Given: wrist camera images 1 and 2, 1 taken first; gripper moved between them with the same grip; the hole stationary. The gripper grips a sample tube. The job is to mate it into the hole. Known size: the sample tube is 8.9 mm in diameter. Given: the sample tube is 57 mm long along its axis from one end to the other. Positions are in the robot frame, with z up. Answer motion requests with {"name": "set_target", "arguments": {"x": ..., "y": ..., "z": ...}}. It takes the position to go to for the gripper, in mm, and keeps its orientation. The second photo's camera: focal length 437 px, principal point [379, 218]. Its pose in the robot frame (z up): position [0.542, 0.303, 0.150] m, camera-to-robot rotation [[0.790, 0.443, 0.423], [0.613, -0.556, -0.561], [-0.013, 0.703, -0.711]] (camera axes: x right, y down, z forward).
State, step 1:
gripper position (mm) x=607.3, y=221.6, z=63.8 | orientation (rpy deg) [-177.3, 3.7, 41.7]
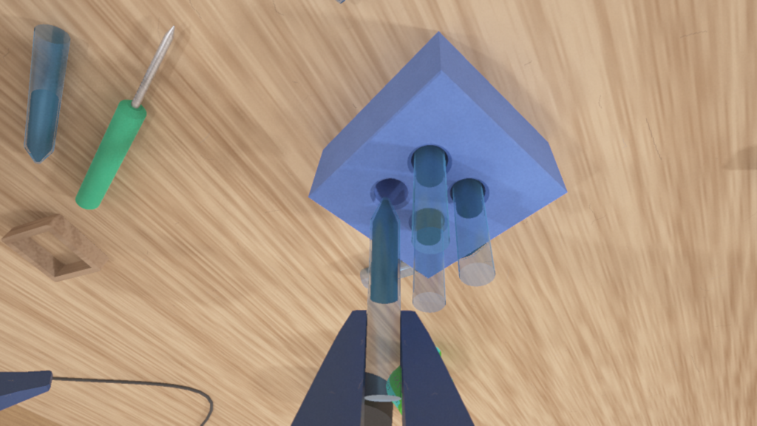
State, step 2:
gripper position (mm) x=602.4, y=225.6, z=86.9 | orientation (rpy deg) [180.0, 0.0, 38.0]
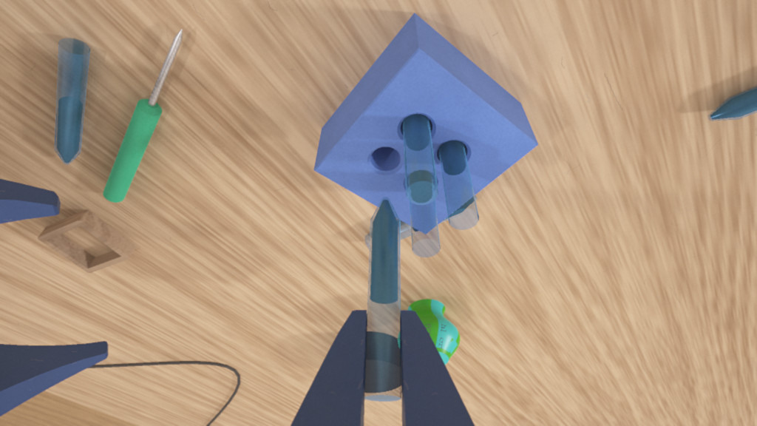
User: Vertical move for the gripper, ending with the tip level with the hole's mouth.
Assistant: {"name": "set_target", "arguments": {"x": 602.4, "y": 225.6, "z": 63.8}}

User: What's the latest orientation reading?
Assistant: [180.0, 0.0, 38.0]
